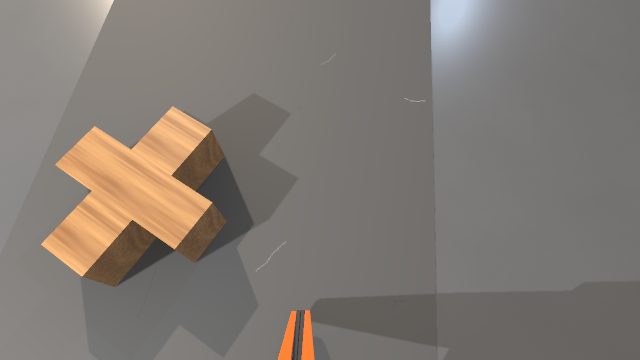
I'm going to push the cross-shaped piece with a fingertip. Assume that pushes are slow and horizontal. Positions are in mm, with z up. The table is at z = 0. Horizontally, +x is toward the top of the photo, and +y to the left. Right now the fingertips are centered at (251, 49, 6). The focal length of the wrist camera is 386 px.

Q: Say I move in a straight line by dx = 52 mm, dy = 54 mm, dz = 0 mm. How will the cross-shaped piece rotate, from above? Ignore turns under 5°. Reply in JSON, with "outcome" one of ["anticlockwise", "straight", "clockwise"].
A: {"outcome": "anticlockwise"}

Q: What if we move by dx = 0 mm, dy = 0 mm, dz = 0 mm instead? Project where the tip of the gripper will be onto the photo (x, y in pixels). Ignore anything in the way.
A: (301, 316)

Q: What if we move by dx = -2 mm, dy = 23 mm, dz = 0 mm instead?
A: (251, 322)
